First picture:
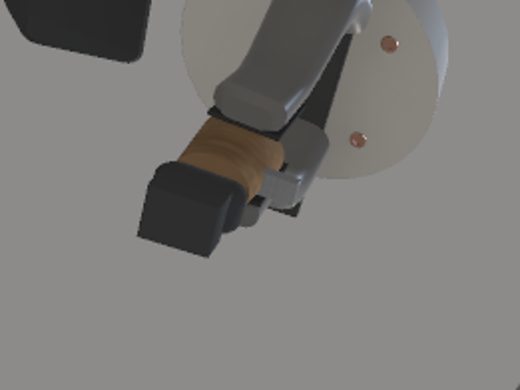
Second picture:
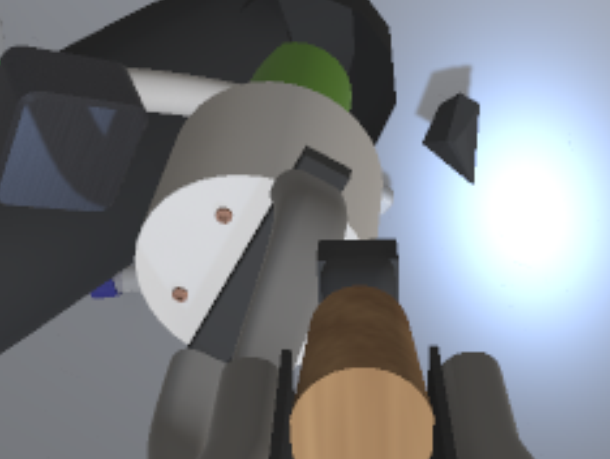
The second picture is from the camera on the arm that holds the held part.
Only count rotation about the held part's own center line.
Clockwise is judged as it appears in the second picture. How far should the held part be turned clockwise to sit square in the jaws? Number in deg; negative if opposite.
0

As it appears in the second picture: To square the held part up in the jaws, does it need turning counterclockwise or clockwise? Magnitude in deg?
0°
